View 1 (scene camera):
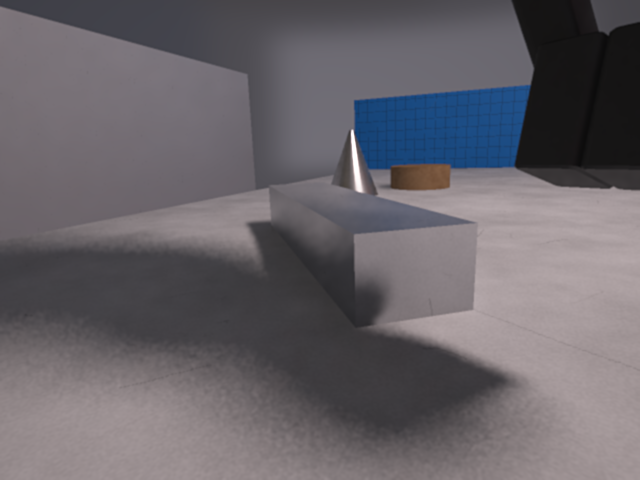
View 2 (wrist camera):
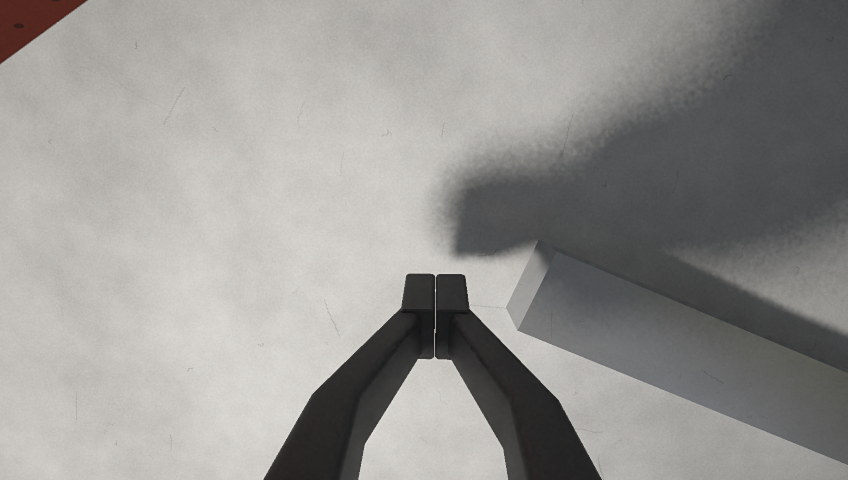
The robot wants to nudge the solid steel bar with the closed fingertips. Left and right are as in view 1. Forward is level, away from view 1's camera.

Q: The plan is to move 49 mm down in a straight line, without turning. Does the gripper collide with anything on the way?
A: Yes
